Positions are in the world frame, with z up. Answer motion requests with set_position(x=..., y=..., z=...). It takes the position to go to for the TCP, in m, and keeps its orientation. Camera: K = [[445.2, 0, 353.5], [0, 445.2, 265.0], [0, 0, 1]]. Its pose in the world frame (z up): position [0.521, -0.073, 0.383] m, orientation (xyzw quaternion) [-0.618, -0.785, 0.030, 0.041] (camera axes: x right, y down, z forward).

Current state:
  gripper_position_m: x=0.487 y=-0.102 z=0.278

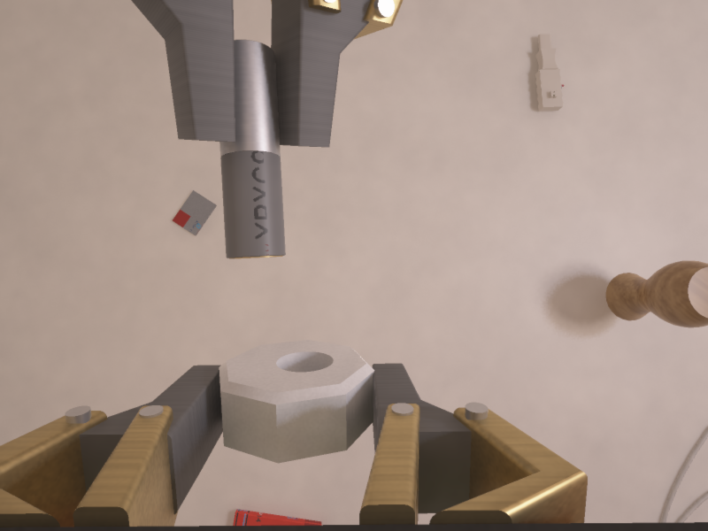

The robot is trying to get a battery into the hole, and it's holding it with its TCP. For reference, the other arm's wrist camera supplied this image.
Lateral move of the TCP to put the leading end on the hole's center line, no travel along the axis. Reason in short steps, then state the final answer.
Now at x=0.487 y=-0.102 z=0.278
Move by x=-0.004 y=0.010 z=-0.006
x: 0.487 - 0.004 = 0.483
y: -0.102 + 0.010 = -0.092
z: 0.278 - 0.006 = 0.272
So: set_position(x=0.483, y=-0.092, z=0.272)
